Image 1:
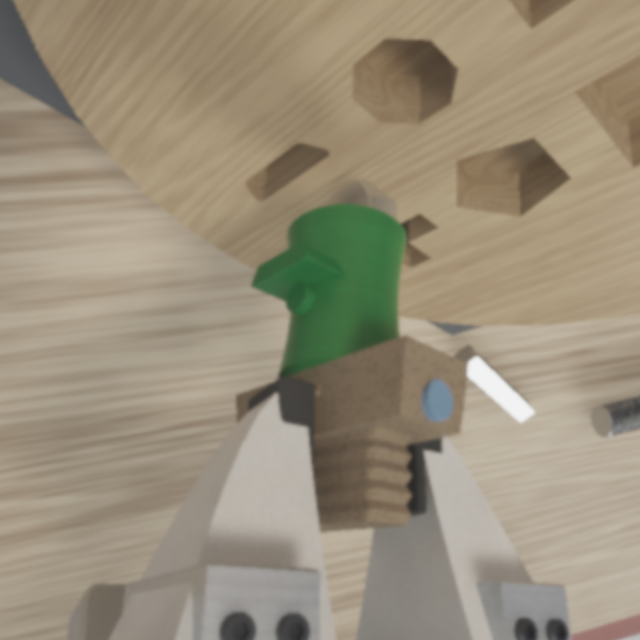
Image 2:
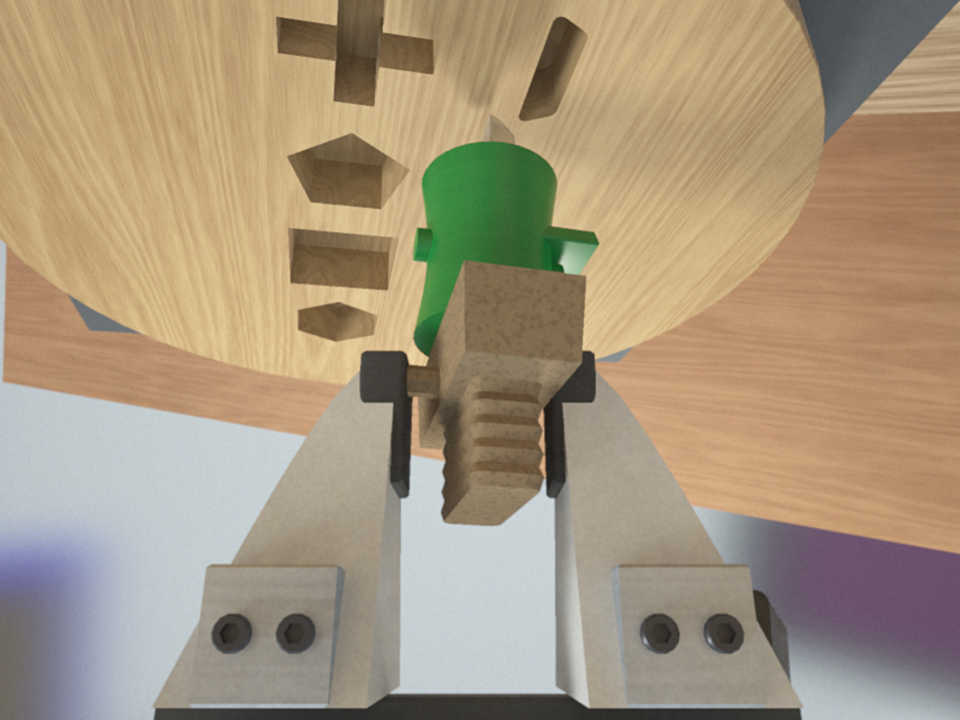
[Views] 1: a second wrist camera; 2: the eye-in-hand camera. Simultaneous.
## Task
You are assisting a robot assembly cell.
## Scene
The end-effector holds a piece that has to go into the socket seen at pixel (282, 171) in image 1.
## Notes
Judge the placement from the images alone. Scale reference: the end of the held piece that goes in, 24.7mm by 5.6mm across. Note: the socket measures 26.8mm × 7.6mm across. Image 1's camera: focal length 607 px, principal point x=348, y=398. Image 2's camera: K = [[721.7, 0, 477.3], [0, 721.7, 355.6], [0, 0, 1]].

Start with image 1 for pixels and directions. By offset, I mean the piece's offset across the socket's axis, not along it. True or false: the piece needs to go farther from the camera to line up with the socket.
True

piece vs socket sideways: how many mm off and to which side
15.7 mm, right

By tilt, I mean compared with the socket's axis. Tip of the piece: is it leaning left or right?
Left.

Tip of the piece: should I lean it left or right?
Right.

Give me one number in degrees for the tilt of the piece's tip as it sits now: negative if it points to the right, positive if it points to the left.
+2.1°
